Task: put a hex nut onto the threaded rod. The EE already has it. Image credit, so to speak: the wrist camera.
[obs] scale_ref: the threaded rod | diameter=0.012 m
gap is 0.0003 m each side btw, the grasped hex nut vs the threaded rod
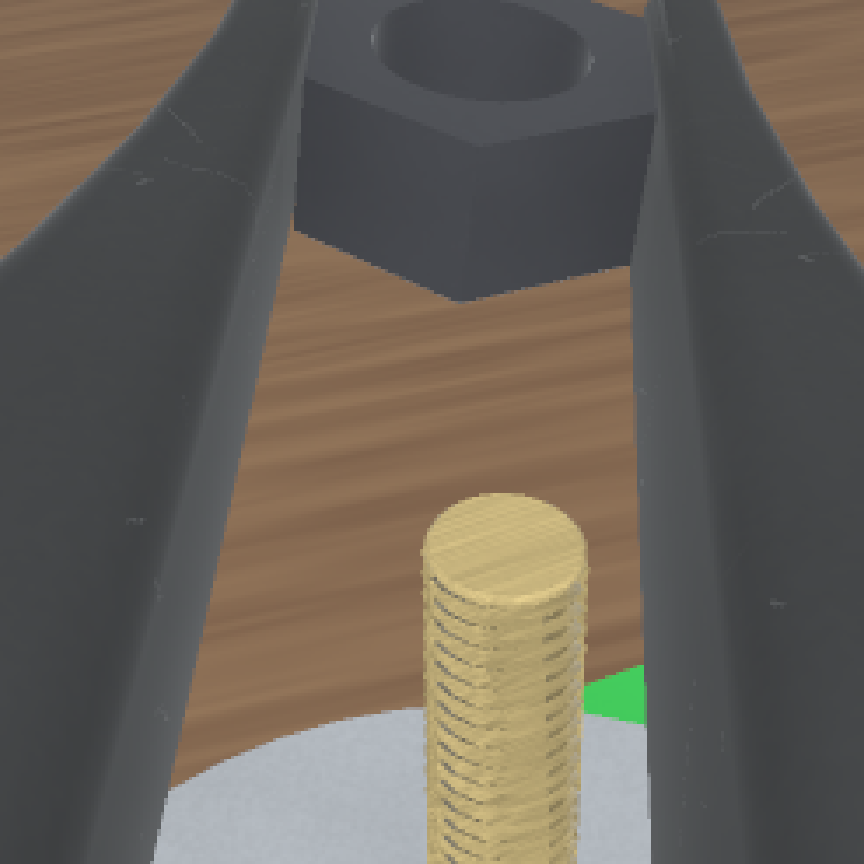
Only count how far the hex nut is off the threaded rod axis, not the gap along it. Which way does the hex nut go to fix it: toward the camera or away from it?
Away from the camera, 9.1 mm.
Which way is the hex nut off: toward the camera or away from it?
Toward the camera, 9.1 mm.
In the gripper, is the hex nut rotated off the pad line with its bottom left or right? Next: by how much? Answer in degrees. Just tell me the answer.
0°
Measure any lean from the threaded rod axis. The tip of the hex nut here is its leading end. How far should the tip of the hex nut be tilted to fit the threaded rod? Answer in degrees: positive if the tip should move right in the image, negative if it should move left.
+6°
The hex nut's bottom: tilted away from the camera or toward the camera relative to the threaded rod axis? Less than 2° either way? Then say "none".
none
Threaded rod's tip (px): [505, 543]
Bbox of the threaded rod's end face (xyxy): [424, 490, 585, 599]
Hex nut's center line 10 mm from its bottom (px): [481, 50]
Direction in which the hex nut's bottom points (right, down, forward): [-0.06, 0.87, 0.49]
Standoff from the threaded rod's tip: 34.2 mm
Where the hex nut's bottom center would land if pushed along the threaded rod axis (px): [463, 633]
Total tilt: 6°
